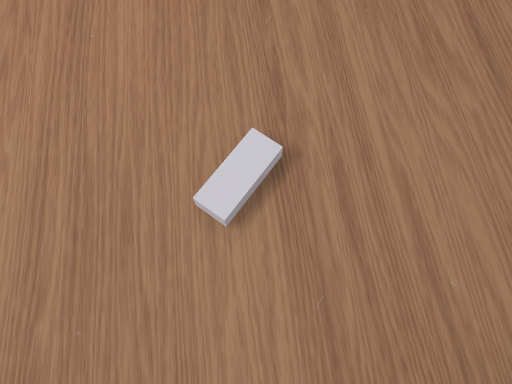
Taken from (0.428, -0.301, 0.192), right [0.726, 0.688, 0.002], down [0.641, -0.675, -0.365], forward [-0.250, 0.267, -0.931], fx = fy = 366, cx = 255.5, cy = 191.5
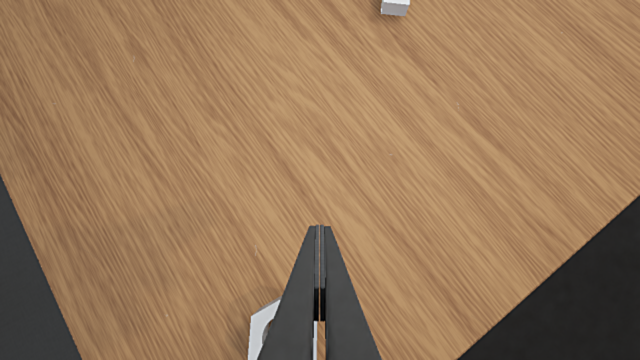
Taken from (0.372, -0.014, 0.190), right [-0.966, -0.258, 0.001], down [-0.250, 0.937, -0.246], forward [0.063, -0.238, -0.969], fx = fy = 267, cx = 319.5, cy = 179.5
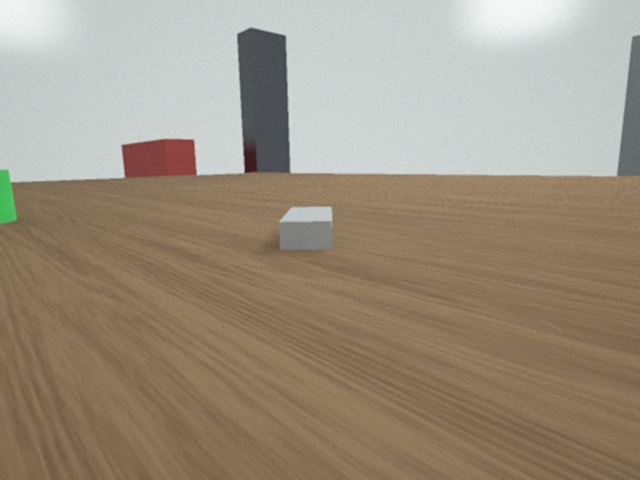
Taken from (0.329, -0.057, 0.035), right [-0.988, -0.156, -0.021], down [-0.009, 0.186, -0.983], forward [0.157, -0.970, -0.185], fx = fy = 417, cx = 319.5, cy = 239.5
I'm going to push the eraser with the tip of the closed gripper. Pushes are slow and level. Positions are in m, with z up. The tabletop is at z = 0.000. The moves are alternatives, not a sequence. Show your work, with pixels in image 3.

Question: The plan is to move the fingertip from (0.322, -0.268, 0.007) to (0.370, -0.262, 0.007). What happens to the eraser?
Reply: Center of mass: (309, 225)
Path: (400, 216) to (305, 217)
Looking along the push, its line passes 0.015 m right of the center of mass.
Pushing on the right turns it counterclockwise.
Answer: It slides, and turns counterclockwise by about 30° (seen from above).

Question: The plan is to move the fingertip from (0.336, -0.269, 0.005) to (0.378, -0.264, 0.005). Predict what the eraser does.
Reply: Center of mass: (309, 225)
Path: (372, 221) to (289, 222)
Looking along the push, its line passes 0.018 m right of the center of mass.
Pushing on the right turns it counterclockwise.
Answer: It slides, and turns counterclockwise by about 45° (seen from above).

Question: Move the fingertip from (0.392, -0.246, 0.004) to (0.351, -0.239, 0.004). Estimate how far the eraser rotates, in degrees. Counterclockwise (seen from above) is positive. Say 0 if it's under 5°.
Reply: Center of mass: (309, 225)
Path: (253, 228) to (335, 231)
Looking along the push, its line passes 0.006 m right of the center of mass.
Pushing on the right turns it counterclockwise.
Answer: 37
